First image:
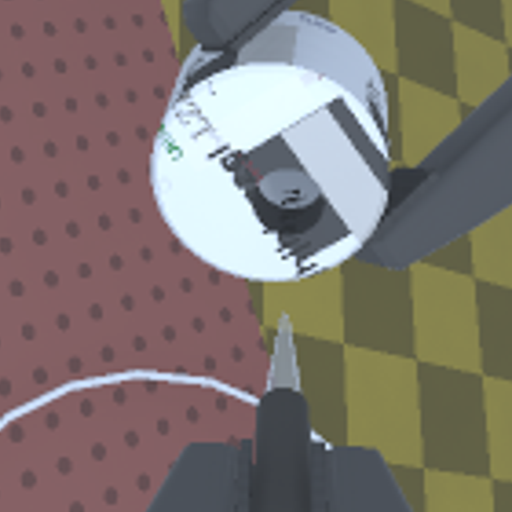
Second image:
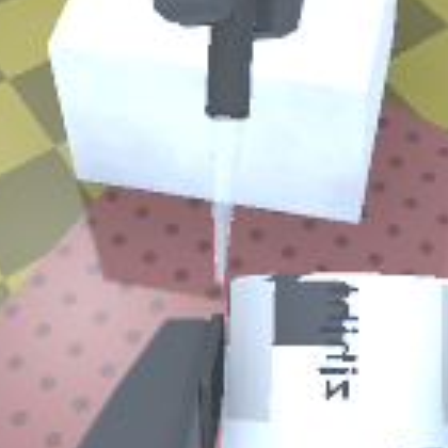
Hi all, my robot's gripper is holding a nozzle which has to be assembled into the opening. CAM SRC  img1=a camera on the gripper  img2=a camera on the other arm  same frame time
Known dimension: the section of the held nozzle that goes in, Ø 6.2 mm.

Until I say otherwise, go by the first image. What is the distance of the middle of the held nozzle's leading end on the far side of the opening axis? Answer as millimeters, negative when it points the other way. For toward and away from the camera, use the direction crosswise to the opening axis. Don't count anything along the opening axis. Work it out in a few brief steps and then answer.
The first image: tip at (284, 316), opening at (288, 202)
The second image: tip at (219, 282), opening at (316, 281)
Let g be the gap along the axis, d the offset away from the first image's camera, and s the offset to the right in the first image
s ≈ 1.6 mm
In the first image it looks 19.3 mm out along the axis: 0.44 g + 0.9 d - 0.01 s = 19.3
In the second image it looks -0.6 mm out along the axis: 1.0 g - 0.04 d + 0.05 s = -0.6
Solving: g = 0.2 mm, d = 21.4 mm
So: 21.4
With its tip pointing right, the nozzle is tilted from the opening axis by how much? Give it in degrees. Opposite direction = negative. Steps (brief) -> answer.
Tip at (284, 316)
50 mm back along its center line: (281, 493)
If it were straight, that would be at (265, 505)
The difference has a component of 14.6 px right
At about 7.33 px/mm, that's 14.6 / 7.33 = 2.0 mm
Its rear end leans asin(2.0 / 50) = 2° that way, so its tip points left
So: -2
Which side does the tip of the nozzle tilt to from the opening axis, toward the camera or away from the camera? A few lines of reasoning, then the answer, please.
Tip at (284, 316)
50 mm back along its center line: (281, 493)
If it were straight, that would be at (265, 505)
The difference has a component of 13.5 px toward the camera
At about 6.08 px/mm, that's 13.5 / 6.08 = 2.2 mm
Its rear end leans asin(2.2 / 50) = 3° that way, so its tip points away from the camera
So: away
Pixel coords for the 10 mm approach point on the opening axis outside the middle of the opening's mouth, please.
(284, 230)
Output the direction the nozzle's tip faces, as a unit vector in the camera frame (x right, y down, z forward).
[0.05, -0.29, 0.96]
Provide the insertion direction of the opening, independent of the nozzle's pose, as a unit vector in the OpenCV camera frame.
[0.09, -0.33, 0.94]
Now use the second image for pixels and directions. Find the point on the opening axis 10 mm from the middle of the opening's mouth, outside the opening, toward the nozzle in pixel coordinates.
(318, 219)
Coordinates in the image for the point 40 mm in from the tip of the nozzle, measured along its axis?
(230, 58)
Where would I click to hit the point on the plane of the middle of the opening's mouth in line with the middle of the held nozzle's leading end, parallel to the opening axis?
(219, 284)
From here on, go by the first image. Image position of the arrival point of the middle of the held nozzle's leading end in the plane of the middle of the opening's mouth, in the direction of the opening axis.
(285, 315)
